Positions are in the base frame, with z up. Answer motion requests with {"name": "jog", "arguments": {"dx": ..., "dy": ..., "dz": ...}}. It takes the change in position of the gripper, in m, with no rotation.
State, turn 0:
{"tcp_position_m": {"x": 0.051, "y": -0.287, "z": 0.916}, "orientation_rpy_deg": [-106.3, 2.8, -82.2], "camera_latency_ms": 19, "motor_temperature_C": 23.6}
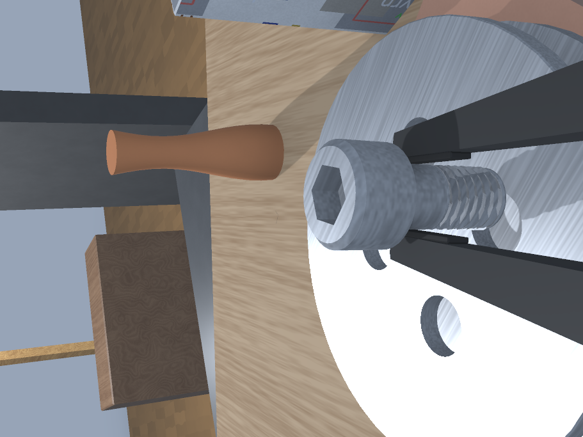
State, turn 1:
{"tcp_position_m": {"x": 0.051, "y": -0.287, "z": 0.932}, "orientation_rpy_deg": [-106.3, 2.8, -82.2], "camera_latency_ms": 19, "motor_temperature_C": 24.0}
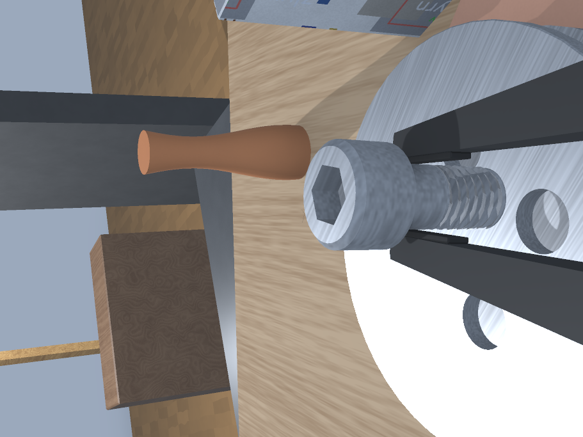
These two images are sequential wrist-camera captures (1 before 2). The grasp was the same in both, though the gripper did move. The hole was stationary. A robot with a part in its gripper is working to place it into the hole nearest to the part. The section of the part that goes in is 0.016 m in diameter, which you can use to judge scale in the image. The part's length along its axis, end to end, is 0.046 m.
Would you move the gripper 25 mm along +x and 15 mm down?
{"name": "jog", "arguments": {"dx": 0.025, "dy": 0.000, "dz": -0.015}}
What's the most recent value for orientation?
[-106.3, 2.8, -82.2]
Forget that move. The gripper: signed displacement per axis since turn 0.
{"x": 0.000, "y": 0.000, "z": 0.016}
